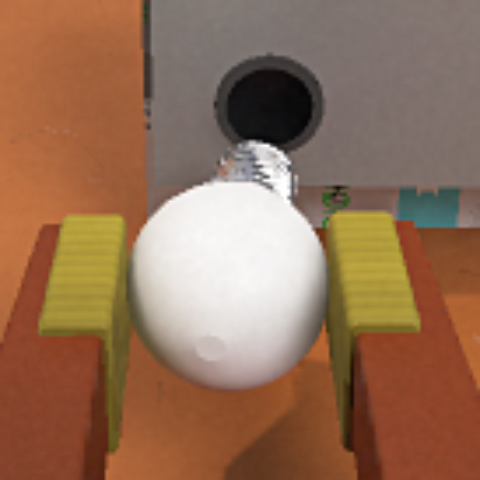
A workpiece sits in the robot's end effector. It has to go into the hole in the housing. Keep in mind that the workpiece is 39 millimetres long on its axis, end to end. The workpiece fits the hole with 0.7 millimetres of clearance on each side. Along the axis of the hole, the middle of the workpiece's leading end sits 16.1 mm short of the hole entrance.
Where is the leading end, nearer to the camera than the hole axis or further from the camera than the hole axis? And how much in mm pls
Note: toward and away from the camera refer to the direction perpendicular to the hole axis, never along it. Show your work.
Leading end at x=256, y=176, hole at x=269, y=108
Gap along the axis ≈ 16.1 mm
Pushed straight in, it lands at x=253, y=124
Its miss has a component of 14.9 px further from the camera
Scale that way ≈ 5.81 px/mm
Offset = 14.9 / 5.81 = 2.6 mm
Answer: Further, 2.6 mm
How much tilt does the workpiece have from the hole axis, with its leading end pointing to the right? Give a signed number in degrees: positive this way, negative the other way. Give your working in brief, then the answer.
Leading end at x=256, y=176
30 mm back along its center line: x=223, y=301
If it were straight, that would be at x=264, y=304
The difference has a component of 40.8 px to the left
At about 8.48 px/mm, that's 40.8 / 8.48 = 4.8 mm
Its back end leans asin(4.8 / 30) = 9° that way, so its leading end points to the right
Answer: +9
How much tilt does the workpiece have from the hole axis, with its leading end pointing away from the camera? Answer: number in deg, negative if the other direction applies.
+1
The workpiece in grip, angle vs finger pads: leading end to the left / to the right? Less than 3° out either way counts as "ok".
Right
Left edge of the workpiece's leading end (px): x=216, y=176
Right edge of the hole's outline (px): x=312, y=104
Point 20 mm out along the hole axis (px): x=275, y=173
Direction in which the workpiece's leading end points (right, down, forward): [0.18, -0.38, 0.91]
